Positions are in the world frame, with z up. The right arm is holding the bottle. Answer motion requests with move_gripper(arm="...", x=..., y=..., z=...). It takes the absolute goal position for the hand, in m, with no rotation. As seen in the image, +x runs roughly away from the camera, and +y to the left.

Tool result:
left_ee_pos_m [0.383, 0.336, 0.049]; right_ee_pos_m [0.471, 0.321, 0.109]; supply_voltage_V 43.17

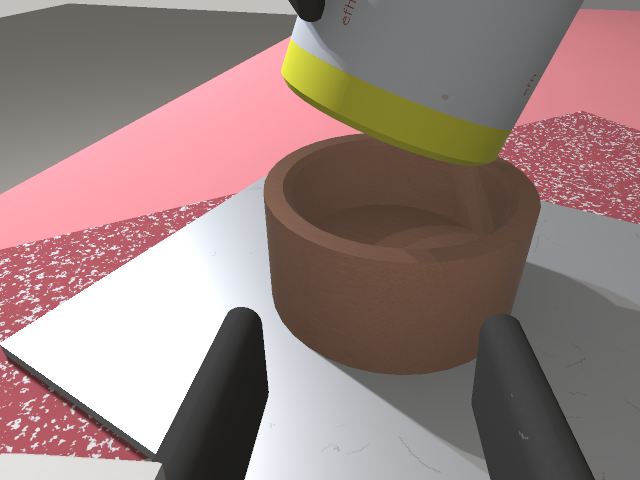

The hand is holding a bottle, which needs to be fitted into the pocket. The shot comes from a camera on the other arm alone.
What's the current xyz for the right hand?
[0.471, 0.321, 0.109]
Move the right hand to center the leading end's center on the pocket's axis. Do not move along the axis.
move_gripper(arm="right", x=0.469, y=0.316, z=0.109)
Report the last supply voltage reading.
43.17 V
